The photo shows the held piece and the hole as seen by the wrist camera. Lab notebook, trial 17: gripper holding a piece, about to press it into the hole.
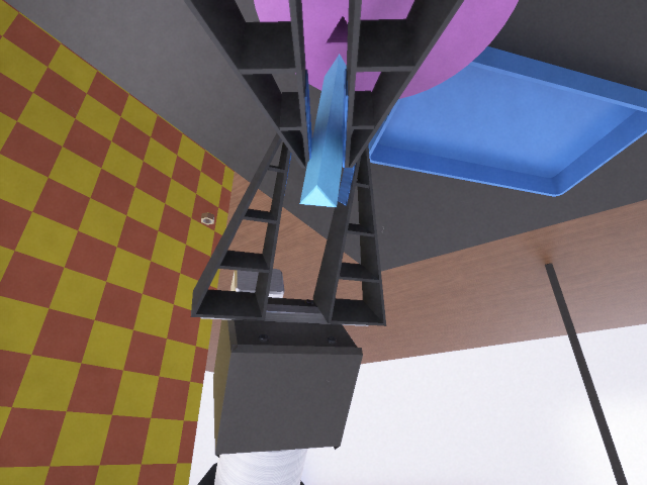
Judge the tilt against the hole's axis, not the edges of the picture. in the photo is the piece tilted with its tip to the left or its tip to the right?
right
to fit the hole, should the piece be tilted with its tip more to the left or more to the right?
left
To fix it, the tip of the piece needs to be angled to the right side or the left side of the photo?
It needs to be angled to the left side.
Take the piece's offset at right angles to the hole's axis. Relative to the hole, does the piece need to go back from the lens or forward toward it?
Forward toward the lens, 2 mm.
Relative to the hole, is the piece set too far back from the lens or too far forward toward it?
Too far back from the lens, 2 mm.
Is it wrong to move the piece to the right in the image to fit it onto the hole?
No
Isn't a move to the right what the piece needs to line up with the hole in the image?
Yes
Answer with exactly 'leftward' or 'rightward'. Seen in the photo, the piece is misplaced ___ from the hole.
leftward
